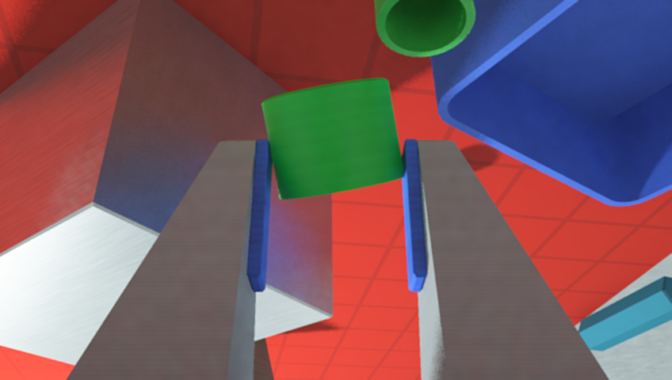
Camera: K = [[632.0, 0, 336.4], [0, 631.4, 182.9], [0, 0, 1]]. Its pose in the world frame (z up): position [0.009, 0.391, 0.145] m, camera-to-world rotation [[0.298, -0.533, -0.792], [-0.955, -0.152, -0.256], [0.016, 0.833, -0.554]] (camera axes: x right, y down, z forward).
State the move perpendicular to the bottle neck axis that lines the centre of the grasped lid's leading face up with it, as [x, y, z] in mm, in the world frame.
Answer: [9.6, -10.8, 0.0]

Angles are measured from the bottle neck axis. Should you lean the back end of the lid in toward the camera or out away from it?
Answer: toward

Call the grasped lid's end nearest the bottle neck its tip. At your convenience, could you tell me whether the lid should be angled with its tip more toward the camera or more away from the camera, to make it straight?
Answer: Away

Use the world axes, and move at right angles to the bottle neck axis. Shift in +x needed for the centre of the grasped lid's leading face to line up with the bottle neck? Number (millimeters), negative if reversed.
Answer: 9.6

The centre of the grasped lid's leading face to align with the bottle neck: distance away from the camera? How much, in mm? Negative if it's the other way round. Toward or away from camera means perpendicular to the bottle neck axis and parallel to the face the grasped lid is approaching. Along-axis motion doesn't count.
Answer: -4.7

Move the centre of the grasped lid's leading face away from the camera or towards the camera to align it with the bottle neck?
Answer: towards

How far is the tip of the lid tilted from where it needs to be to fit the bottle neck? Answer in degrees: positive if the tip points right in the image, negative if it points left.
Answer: -6°

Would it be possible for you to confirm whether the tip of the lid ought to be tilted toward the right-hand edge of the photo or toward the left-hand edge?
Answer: It ought to be tilted toward the right-hand edge.

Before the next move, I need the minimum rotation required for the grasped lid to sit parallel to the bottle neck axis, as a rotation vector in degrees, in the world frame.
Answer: [-21, 32, 0]

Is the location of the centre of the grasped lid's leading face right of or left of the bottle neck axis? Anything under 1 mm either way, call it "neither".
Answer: left
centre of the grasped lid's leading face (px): (324, 90)
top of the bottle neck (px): (425, 22)
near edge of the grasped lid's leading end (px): (324, 84)
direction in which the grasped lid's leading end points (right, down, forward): [-0.18, -0.98, -0.06]
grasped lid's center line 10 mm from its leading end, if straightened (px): (325, 151)
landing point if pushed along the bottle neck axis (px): (324, 57)
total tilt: 38 deg
